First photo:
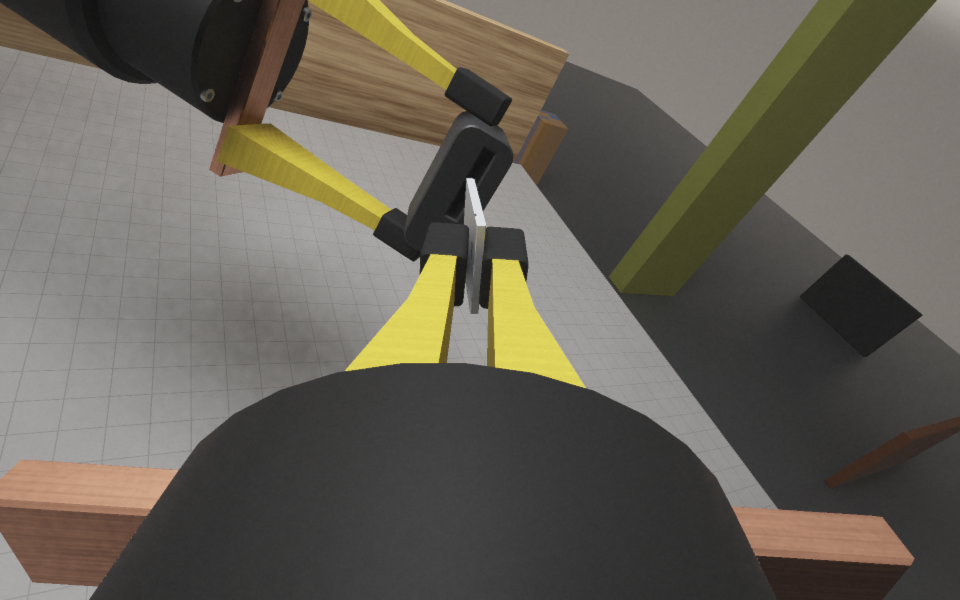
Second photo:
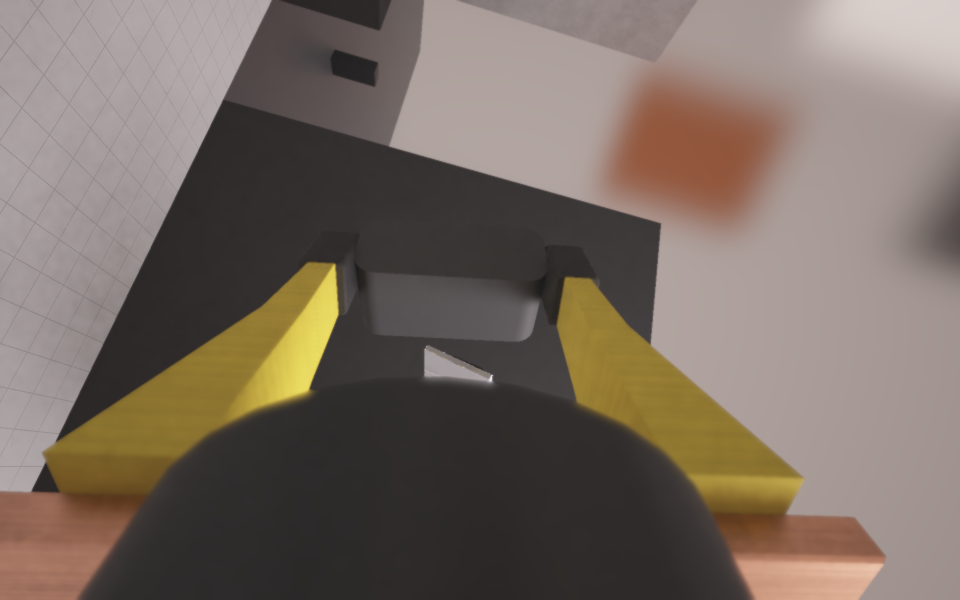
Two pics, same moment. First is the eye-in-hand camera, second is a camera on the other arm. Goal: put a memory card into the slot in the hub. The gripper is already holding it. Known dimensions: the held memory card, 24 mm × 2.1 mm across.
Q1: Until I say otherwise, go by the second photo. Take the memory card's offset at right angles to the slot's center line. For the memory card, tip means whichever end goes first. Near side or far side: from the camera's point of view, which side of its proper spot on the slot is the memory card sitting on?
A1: Near side
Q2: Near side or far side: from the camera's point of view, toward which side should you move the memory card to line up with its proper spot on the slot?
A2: Far side
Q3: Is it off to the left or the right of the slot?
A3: left
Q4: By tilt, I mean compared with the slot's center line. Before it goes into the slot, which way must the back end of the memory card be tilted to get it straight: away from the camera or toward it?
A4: The back end must be tilted 3° toward the camera.
